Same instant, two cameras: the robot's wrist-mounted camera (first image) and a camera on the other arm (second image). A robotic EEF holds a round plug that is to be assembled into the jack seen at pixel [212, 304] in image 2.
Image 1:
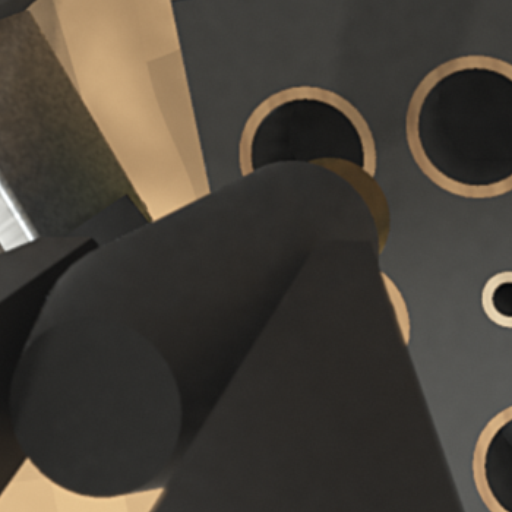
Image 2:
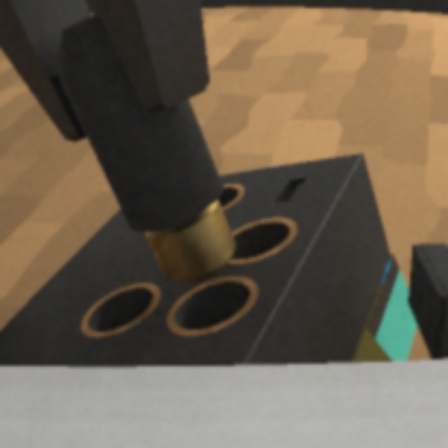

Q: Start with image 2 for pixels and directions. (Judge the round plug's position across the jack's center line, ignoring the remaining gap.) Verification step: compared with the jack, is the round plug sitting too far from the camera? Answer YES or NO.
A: YES

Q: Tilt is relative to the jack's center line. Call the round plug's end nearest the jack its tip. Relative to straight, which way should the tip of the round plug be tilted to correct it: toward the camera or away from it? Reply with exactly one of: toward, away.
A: toward

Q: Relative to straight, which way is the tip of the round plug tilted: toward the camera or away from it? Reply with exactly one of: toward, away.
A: away
